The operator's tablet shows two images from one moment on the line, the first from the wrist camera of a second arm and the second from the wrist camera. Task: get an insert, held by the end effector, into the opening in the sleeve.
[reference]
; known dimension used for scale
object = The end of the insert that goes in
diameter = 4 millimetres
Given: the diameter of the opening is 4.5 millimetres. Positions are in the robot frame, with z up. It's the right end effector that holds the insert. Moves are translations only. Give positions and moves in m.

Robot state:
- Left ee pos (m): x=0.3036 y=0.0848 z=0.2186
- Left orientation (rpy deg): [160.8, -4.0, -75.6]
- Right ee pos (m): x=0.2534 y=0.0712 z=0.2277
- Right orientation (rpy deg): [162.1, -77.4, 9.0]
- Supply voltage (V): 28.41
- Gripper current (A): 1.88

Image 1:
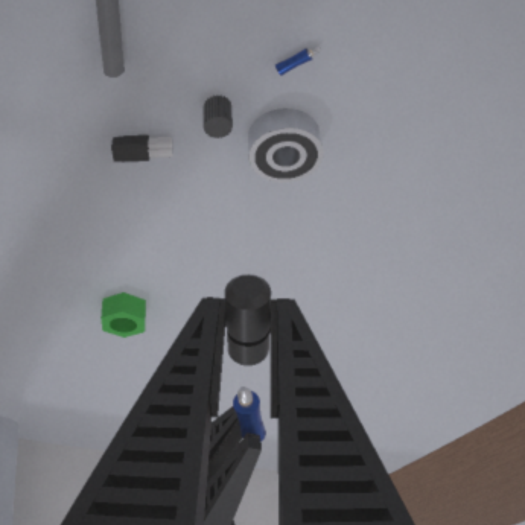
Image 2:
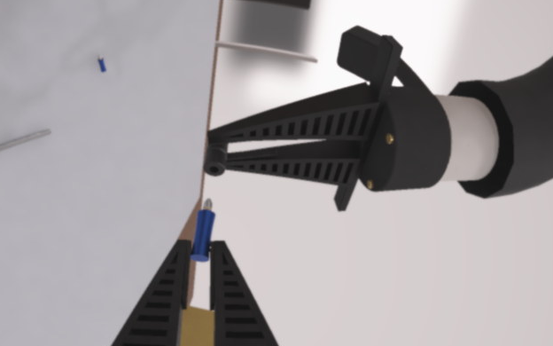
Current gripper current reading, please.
1.88 A
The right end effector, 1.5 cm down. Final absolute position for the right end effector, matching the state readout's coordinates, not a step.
x=0.2534 y=0.0712 z=0.2127
